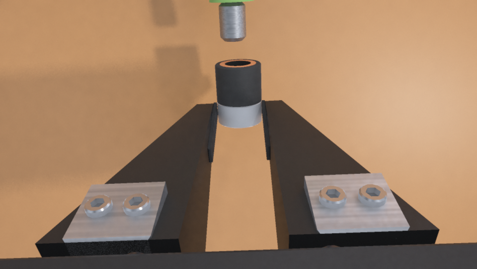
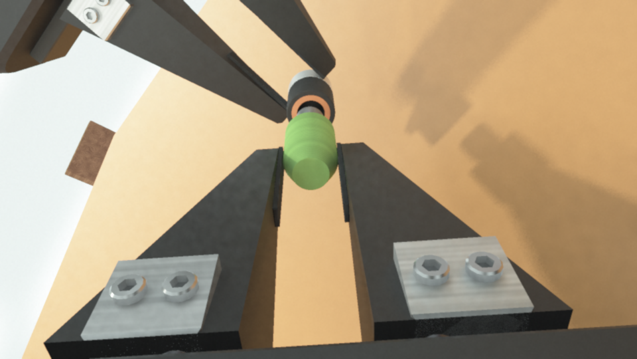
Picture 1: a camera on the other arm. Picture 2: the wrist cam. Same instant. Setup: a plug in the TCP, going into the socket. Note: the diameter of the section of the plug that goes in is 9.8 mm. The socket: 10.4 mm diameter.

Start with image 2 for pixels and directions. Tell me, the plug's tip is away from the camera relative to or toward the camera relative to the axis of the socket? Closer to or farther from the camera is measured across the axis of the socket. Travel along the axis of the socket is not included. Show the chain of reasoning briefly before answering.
Image 2: tip at (309, 118), socket at (310, 113)
Image 1: tip at (233, 40), socket at (237, 63)
Let g be the gap along the axis, d the offset away from image 2's camera, and s the offset to the right in image 2
s ≈ -0.5 mm
In image 2 it looks 1.6 mm out along the axis: 0.39 g + 0.92 d = 1.6
In image 1 it looks 8.6 mm out along the axis: 0.98 g + 0.13 d + 0.15 s = 8.6
Solving: g = 9.1 mm, d = -2.1 mm
Final answer: Toward

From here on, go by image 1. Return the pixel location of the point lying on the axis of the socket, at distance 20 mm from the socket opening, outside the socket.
(235, 9)

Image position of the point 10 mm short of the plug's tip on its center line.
(232, 12)

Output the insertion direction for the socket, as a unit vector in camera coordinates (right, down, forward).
[0.04, 0.92, 0.38]

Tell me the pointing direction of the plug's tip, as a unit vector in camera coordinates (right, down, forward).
[0.04, 0.92, 0.38]

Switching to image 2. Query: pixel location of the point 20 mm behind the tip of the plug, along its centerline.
(310, 143)

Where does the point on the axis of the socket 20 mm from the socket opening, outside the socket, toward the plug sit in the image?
(311, 137)

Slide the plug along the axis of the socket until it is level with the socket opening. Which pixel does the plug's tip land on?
(309, 108)

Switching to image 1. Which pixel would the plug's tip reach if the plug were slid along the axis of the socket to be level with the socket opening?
(234, 64)
